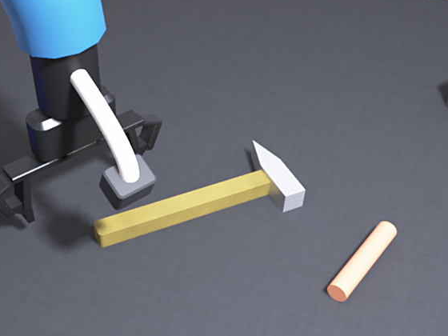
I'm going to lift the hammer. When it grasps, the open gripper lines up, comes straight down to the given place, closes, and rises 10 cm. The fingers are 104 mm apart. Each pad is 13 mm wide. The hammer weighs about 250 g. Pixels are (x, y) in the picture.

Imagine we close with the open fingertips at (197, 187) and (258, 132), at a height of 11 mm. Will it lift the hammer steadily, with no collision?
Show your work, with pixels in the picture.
Way in: a finger hits the hammer at (199, 191).
Answer: No.
